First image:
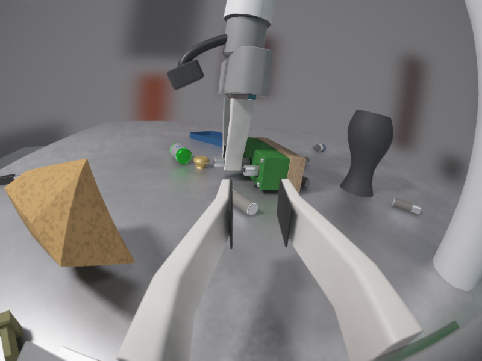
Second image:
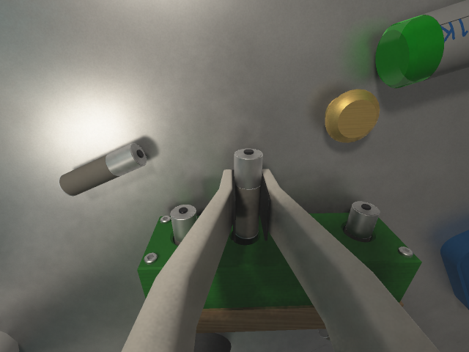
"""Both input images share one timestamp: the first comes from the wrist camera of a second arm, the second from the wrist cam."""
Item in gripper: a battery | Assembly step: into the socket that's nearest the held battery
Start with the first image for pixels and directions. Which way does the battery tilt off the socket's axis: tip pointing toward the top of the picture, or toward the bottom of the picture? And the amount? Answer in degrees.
0°
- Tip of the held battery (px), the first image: (248,163)
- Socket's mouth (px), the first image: (249,162)
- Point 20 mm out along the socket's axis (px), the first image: (236,162)
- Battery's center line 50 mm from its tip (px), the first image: (214,162)
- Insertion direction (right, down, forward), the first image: [0.96, 0.00, 0.27]
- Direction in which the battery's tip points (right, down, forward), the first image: [0.96, 0.00, 0.27]
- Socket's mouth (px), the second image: (244,233)
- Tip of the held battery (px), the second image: (246,231)
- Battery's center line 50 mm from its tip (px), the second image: (248,153)
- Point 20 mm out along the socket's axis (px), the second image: (245,206)
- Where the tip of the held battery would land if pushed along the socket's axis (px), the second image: (246,232)
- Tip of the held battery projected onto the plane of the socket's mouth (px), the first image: (249,163)

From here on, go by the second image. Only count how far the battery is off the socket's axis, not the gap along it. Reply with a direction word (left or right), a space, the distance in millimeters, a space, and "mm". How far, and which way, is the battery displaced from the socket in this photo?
right 0.9 mm

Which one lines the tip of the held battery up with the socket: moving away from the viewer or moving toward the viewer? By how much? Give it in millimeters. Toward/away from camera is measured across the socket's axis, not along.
Toward, 0.6 mm
